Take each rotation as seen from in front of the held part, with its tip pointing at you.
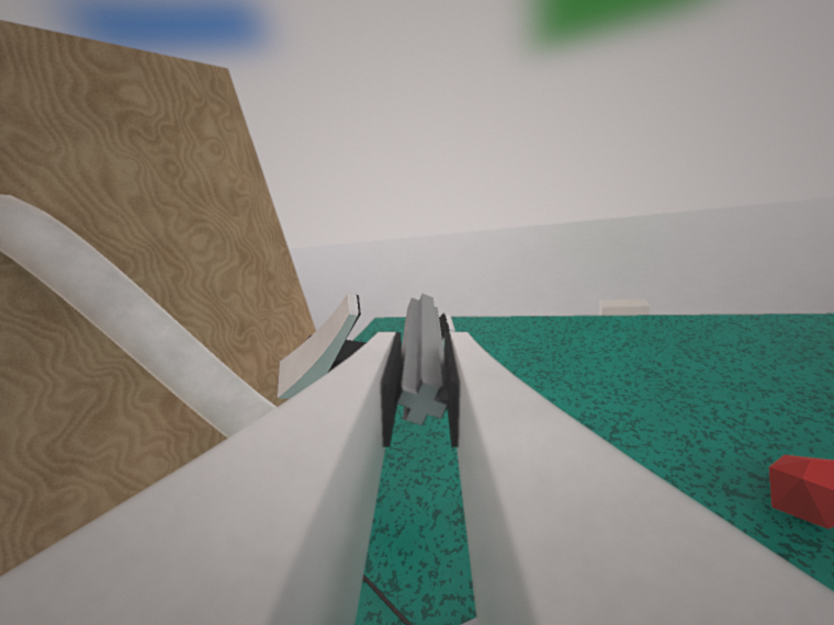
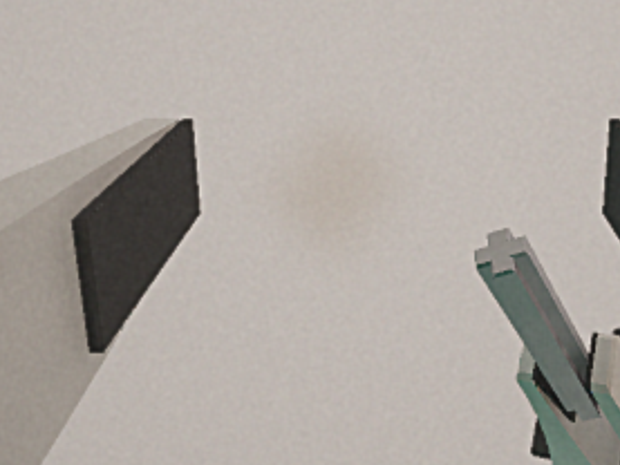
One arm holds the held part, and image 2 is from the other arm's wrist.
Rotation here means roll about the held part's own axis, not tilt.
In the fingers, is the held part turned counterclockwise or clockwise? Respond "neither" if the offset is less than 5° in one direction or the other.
Counterclockwise
